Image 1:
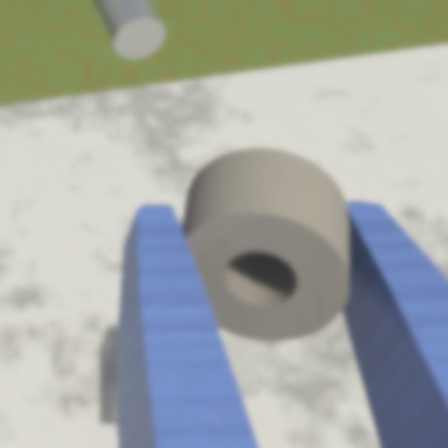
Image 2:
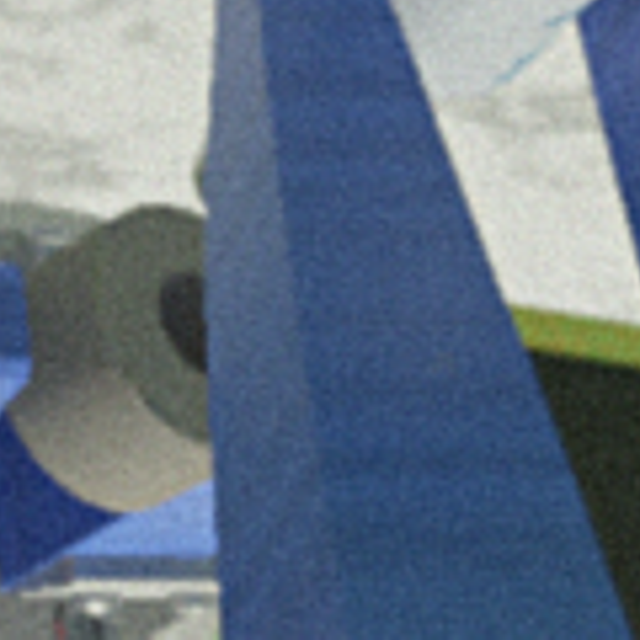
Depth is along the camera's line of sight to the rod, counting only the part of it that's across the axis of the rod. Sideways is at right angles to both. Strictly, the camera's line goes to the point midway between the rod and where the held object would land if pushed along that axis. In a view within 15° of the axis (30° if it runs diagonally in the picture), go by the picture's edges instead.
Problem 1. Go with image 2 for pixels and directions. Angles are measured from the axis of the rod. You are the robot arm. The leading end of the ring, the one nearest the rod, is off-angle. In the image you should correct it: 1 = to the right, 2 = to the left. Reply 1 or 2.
2
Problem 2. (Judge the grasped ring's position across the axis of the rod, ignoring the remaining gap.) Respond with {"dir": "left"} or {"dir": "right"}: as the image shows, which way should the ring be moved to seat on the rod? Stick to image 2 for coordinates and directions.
{"dir": "left"}
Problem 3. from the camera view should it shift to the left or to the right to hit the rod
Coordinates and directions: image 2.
to the left
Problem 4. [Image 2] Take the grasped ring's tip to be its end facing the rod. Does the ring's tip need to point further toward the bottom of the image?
Yes
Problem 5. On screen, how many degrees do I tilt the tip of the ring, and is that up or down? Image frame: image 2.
5.2°, down
